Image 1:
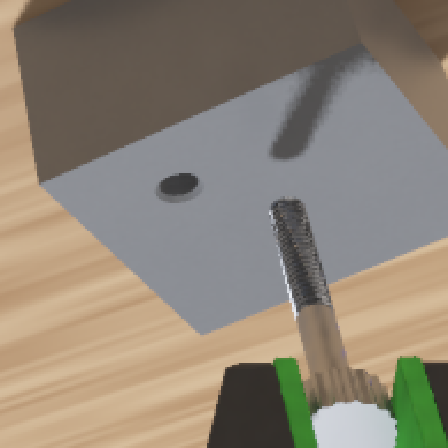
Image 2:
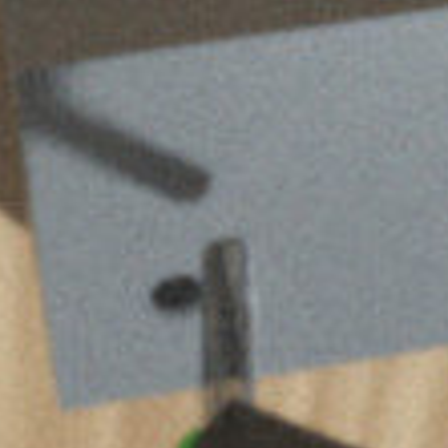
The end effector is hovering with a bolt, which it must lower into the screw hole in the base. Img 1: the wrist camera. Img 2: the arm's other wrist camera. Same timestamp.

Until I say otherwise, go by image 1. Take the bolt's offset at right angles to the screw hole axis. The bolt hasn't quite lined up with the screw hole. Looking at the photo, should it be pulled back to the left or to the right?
It should be pulled back to the left.
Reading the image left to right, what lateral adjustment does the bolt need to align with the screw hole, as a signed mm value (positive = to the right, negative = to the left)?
-7.9 mm
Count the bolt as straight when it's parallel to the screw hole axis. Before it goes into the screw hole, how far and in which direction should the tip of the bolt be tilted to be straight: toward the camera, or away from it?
11° toward the camera
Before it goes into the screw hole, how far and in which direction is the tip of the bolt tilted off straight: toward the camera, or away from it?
11° away from the camera
